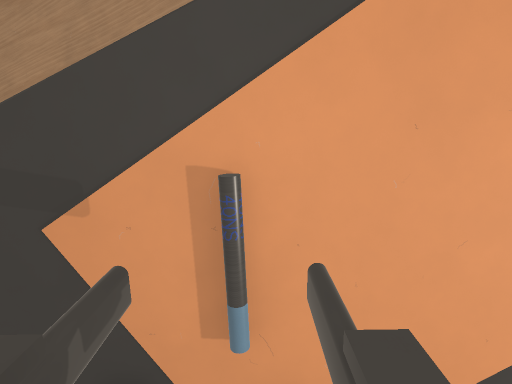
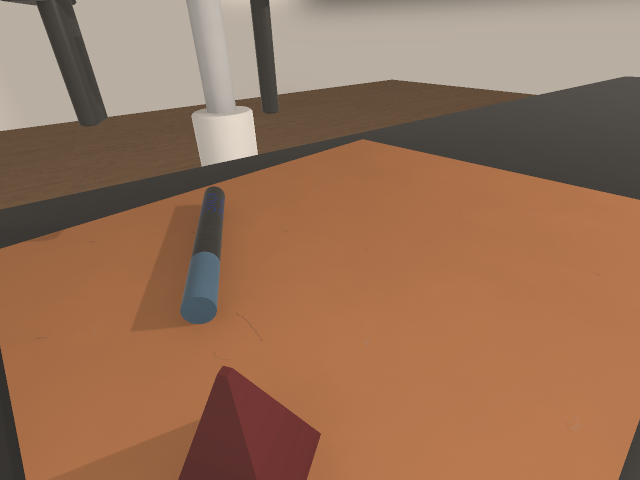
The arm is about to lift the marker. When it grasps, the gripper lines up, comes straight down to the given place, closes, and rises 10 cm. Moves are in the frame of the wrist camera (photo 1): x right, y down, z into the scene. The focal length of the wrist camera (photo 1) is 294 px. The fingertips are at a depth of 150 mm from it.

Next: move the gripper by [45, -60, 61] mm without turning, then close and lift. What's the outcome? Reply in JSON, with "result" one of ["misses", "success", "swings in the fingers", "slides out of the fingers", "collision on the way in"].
{"result": "collision on the way in"}

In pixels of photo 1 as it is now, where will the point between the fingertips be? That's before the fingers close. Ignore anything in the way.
[292, 173]

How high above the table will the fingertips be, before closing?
6 mm

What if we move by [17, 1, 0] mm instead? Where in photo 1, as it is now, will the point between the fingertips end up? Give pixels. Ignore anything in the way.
[252, 287]

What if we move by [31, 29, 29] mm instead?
[275, 318]

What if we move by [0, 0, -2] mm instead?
[218, 286]

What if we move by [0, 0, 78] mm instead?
[231, 253]

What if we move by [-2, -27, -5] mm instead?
[212, 233]

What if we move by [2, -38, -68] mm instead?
[194, 225]

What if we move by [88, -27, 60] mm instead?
[352, 221]
